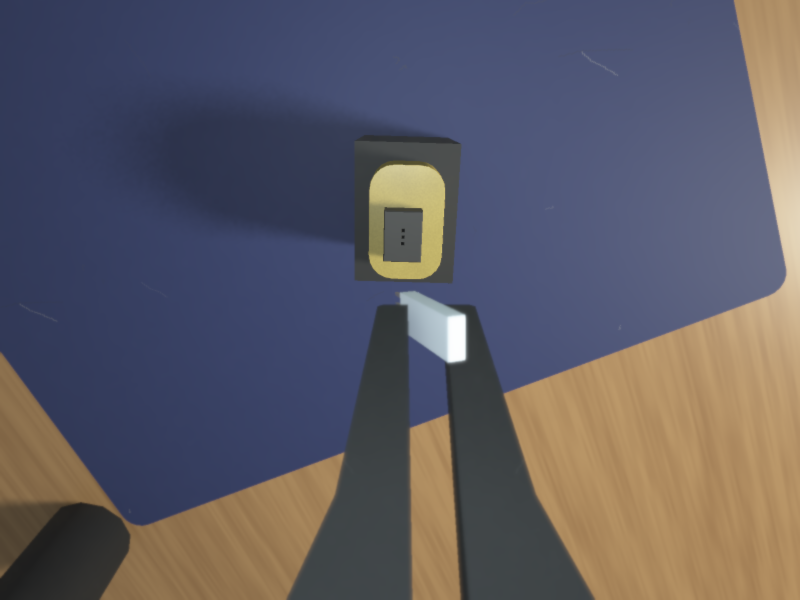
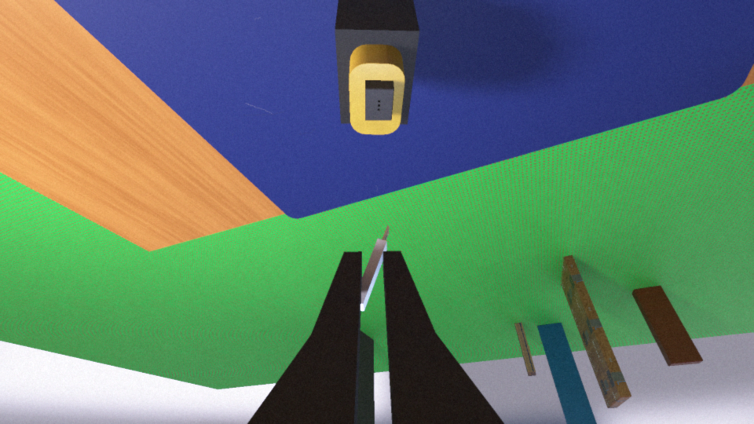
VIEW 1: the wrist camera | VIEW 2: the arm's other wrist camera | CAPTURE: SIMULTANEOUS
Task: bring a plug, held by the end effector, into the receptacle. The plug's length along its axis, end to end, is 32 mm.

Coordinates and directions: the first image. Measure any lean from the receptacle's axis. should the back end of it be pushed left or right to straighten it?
left

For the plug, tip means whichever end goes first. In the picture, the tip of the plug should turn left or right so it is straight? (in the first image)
right

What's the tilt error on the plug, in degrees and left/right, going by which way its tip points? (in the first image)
21° left

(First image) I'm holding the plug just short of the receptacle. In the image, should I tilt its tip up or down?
Up

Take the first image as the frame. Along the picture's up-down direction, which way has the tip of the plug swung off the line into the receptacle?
Downward

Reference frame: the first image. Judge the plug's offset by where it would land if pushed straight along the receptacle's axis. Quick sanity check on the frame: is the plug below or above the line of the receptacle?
Above

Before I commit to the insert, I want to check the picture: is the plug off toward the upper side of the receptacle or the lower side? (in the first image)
It's off toward the upper side in the picture.

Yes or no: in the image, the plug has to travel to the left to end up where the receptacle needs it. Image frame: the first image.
No

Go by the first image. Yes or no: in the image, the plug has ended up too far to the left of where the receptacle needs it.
Yes
